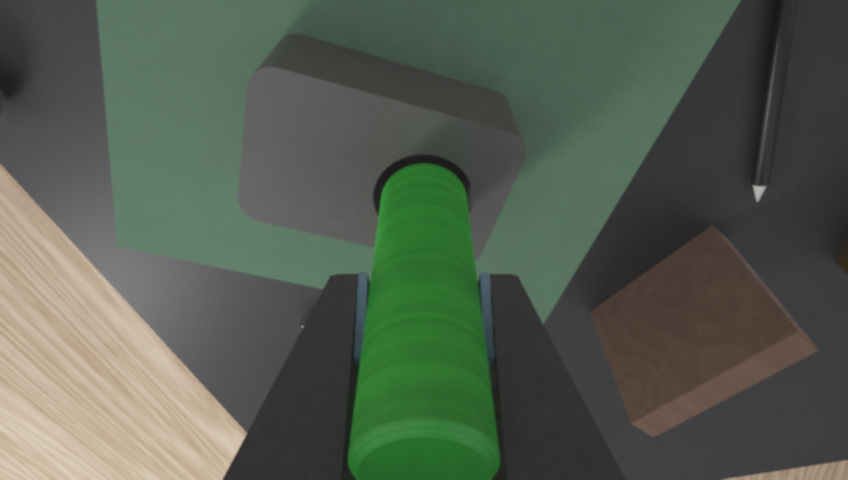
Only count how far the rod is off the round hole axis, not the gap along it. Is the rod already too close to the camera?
Yes
